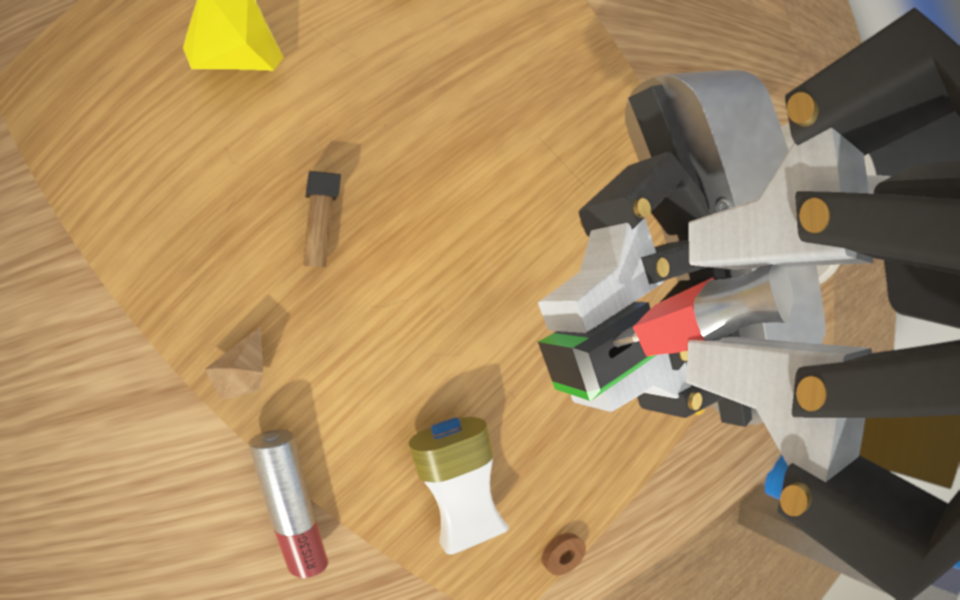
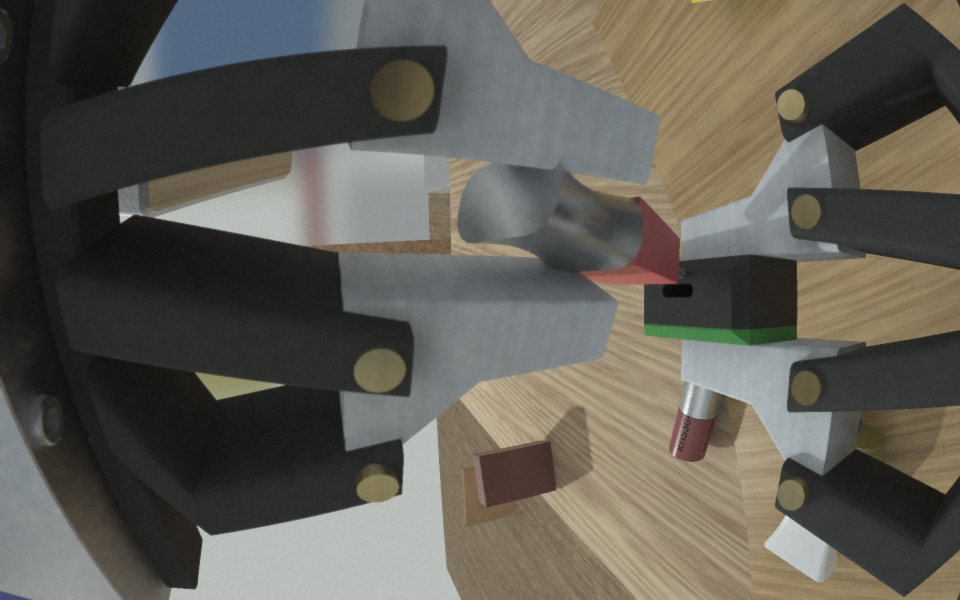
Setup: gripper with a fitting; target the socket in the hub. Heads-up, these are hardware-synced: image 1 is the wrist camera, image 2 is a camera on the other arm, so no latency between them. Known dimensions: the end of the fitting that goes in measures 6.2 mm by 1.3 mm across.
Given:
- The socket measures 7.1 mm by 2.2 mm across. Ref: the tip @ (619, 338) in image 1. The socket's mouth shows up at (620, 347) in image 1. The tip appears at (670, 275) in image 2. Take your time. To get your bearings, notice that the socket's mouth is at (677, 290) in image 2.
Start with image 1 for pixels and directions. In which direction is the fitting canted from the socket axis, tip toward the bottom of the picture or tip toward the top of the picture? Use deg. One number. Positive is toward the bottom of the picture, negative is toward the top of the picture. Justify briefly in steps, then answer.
Tip at (619, 338)
30 mm back along its center line: (750, 298)
If it were straight, that would be at (738, 352)
The difference has a component of 58.3 px toward the top of the picture
At about 6.08 px/mm, that's 58.3 / 6.08 = 9.6 mm
Its tail end leans asin(9.6 / 30) = 19° that way, so its tip points toward the bottom of the picture
Answer: +19
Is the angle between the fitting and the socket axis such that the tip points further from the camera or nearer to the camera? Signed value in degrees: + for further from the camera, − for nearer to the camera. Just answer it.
-11
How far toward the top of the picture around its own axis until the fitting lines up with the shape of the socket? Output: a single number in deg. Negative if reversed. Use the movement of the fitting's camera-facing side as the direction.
+2
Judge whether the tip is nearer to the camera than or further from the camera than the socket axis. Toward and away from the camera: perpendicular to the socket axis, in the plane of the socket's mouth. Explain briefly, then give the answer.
Image 1: tip at (619, 338), socket at (620, 347)
Image 2: tip at (670, 275), socket at (677, 290)
Let g be the gap along the axis, d the offset away from image 1's camera, and s the offset downward in image 1
s ≈ -1.9 mm
In image 1 it looks -0.5 mm out along the axis: 0.66 g + 0.75 d + 0.01 s = -0.5
In image 2 it looks 1.1 mm out along the axis: 0.71 g - 0.61 d + 0.36 s = 1.1
Solving: g = 1.1 mm, d = -1.6 mm
Answer: nearer
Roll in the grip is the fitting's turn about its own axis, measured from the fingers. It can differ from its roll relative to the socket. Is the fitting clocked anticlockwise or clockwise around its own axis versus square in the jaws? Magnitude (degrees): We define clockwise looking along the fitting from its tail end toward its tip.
anticlockwise, 24 degrees
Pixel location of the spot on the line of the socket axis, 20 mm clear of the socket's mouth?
(691, 358)
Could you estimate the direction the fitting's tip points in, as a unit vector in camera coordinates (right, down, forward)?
[-0.57, 0.28, 0.77]
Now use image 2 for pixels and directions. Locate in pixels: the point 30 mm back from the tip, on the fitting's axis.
(545, 215)
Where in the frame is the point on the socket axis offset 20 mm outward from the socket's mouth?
(571, 289)
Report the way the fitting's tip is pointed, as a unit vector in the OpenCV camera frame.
[0.77, 0.18, 0.62]
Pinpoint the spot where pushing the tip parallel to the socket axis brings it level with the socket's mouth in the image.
(675, 275)
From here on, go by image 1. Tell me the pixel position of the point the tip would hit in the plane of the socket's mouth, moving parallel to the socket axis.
(616, 338)
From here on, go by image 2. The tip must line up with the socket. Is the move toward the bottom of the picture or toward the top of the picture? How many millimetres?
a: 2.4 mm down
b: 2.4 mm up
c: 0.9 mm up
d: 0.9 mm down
a
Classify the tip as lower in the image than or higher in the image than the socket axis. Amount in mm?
higher, 2.4 mm
